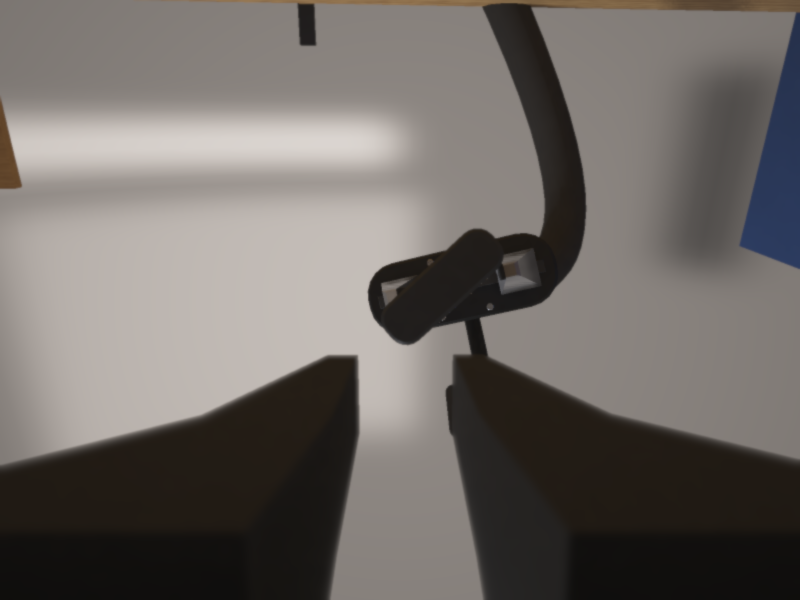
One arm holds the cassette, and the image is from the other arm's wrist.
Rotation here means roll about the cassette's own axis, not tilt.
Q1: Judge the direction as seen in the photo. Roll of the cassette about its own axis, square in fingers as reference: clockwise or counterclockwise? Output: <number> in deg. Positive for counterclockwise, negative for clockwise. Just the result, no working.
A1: 29.8
